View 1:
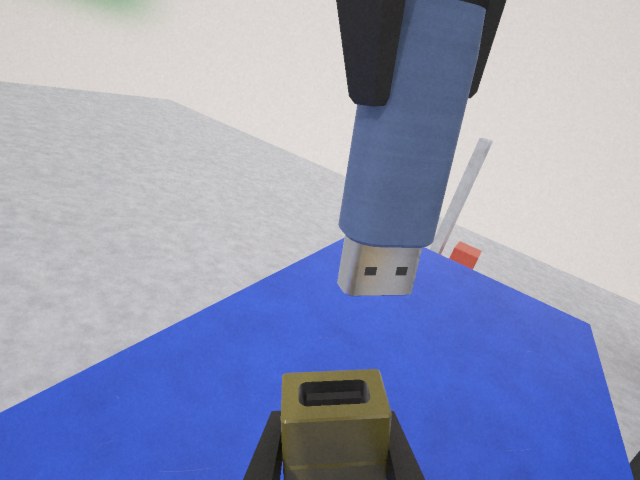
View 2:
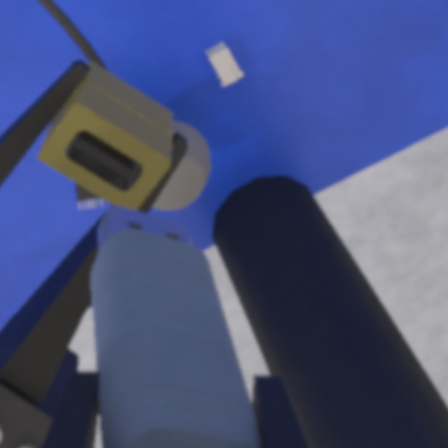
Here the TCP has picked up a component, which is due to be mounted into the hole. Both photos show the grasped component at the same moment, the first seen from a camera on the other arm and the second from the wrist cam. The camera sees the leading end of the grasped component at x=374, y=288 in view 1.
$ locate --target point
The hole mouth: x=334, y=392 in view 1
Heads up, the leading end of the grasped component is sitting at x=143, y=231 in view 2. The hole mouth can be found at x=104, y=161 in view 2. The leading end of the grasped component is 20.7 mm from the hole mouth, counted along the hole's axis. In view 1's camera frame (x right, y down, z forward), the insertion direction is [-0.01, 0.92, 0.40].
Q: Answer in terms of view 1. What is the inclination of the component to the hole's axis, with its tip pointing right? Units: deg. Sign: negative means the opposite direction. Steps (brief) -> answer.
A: Tip at x=374, y=288
30 mm back along its center line: x=408, y=114
If it were straight, that would be at x=385, y=113
The difference has a component of 25.0 px right
At about 6.66 px/mm, that's 25.0 / 6.66 = 3.8 mm
Its rear end leans asin(3.8 / 30) = 7° that way, so its tip points left
=> -7
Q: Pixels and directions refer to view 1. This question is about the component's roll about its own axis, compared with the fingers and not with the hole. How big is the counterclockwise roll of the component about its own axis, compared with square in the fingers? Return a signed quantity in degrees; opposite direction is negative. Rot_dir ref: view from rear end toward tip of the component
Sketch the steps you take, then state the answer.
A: Across its tip, its midline runs from x=339, y=288 to x=406, y=287
Square in the fingers, that would run from x=346, y=295 to x=399, y=282
So it's rolled about 21° clockwise
=> -21
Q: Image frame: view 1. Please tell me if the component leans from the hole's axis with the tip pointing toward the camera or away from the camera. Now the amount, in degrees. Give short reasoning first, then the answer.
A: If it were straight, the component would be seen about 60° from end-on
It's seen about 65° from end-on
Its rear end leans 65 - 60 = 5° away from the camera, so its tip points toward the camera
=> toward, 5 degrees
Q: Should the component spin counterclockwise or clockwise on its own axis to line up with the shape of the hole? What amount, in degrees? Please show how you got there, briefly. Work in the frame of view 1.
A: Across its tip, its midline runs from x=339, y=288 to x=406, y=287
Matched to the hole, that would run from x=338, y=285 to x=409, y=291
So it's rolled about 13° counterclockwise
=> clockwise, 13 degrees
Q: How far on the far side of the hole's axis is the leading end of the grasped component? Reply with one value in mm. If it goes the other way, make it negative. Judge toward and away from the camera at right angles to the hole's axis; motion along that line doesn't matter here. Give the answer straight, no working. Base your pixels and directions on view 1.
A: +4.0
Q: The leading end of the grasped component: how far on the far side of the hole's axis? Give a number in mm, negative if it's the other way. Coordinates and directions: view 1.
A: +4.0
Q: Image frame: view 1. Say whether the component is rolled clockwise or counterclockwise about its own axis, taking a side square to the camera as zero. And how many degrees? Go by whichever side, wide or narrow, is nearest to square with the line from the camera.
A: counterclockwise, 28 degrees
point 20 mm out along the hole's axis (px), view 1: x=335, y=302
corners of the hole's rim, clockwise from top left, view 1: x=298, y=382, x=366, y=379, x=371, y=403, x=298, y=406
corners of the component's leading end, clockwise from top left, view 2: x=108, y=202, x=191, y=225, x=176, y=258, x=94, y=236
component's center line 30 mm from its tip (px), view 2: x=168, y=371
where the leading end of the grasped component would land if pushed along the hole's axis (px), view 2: x=148, y=169
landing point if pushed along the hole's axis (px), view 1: x=368, y=379
